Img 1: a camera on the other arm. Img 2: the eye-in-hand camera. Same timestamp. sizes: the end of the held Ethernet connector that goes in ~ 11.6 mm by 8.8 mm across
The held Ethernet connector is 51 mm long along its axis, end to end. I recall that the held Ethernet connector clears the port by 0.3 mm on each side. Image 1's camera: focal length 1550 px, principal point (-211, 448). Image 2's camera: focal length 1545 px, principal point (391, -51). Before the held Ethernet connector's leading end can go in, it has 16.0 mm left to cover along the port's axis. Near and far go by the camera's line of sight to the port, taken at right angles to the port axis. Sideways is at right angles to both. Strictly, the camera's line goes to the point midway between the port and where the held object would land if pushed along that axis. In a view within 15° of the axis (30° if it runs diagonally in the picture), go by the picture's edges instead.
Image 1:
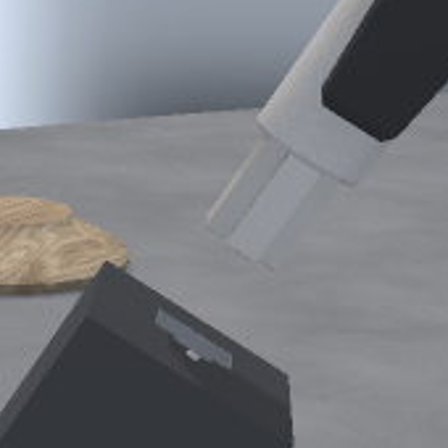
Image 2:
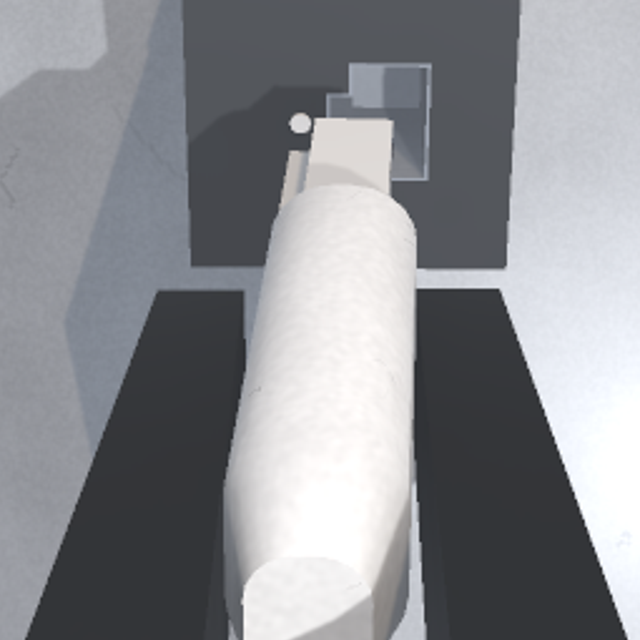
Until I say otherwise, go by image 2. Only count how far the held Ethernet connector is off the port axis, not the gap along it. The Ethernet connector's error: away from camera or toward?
Toward the camera.

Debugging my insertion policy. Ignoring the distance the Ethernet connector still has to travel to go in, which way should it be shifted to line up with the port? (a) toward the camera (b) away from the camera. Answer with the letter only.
b

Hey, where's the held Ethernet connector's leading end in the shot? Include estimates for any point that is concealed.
(353, 176)

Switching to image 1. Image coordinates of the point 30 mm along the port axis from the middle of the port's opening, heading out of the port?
(320, 167)

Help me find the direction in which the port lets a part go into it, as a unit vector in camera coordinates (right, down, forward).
[-0.47, 0.77, 0.43]

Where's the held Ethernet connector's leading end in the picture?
(240, 243)

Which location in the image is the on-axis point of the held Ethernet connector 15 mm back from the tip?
(305, 153)

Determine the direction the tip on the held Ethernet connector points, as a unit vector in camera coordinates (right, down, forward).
[-0.46, 0.75, 0.47]

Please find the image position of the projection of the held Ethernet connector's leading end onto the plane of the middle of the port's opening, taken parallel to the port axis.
(174, 333)

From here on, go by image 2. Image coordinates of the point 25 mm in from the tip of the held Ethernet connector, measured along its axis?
(336, 350)

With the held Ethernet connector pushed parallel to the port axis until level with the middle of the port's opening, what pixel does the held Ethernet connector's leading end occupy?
(354, 93)

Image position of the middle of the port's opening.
(389, 123)

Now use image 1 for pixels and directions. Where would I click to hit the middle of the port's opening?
(194, 339)
